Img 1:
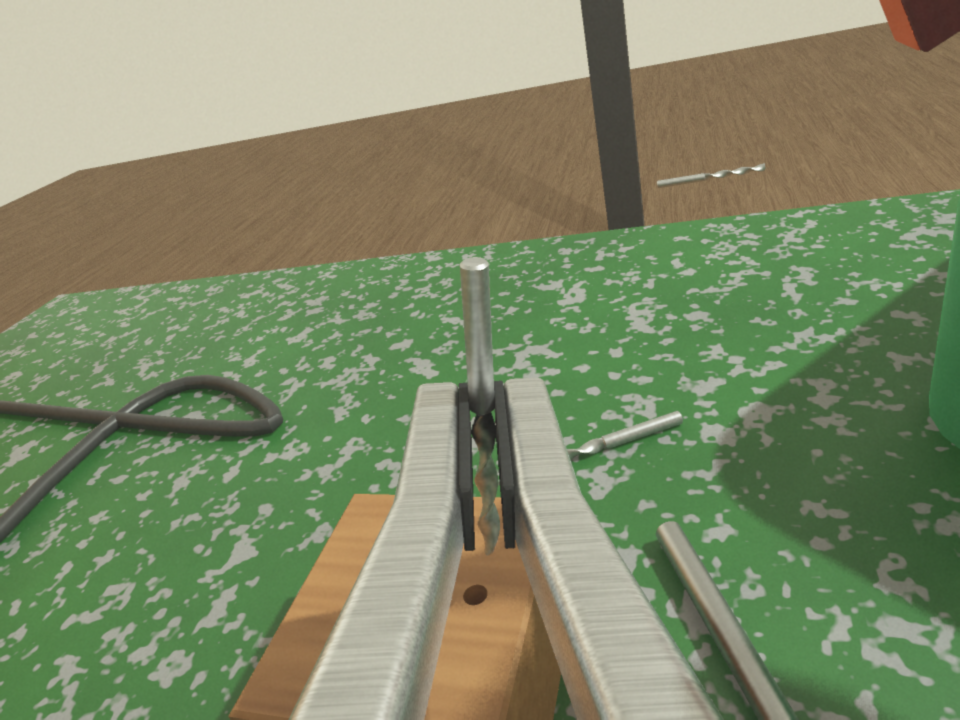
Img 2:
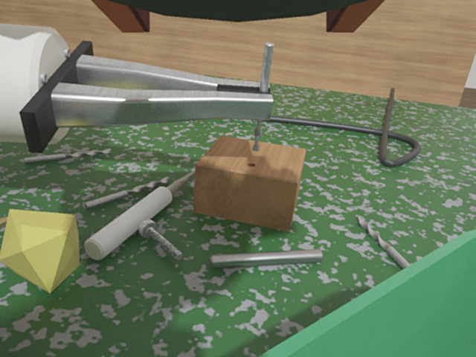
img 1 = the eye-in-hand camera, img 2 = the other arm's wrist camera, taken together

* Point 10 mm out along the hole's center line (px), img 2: (253, 149)
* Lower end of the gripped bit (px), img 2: (255, 150)
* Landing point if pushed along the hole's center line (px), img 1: (501, 587)
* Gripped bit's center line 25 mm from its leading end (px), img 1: (484, 445)
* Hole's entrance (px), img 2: (251, 164)
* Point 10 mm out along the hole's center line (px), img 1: (464, 560)
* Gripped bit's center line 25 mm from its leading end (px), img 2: (260, 109)
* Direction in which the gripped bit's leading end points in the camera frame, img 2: [-0.09, 0.81, 0.58]
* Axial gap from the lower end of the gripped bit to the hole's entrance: 1.16 cm
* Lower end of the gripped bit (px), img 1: (489, 547)
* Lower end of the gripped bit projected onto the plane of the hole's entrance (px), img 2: (253, 168)
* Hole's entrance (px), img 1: (475, 594)
